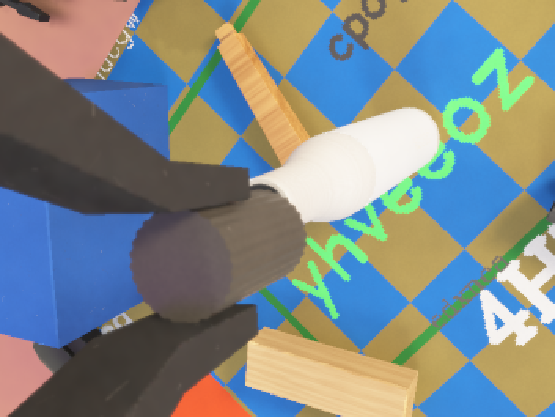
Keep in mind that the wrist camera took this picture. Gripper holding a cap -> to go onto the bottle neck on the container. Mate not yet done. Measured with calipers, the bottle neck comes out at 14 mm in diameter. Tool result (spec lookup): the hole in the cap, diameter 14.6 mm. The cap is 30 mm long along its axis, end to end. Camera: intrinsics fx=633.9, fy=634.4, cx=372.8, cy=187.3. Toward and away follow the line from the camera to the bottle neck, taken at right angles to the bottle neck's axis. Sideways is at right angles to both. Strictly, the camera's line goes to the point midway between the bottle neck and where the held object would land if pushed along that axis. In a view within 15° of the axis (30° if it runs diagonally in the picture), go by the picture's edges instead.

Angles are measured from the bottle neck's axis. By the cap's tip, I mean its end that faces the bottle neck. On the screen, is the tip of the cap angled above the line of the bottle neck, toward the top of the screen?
No
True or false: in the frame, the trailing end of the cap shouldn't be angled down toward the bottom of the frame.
False
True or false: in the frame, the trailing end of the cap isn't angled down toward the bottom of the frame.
True
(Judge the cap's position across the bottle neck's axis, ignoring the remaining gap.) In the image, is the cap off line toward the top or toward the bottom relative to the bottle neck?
Toward the bottom
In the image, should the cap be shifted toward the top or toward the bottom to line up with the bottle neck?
Toward the top
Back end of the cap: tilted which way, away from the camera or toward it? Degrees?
Toward the camera, 5.4°
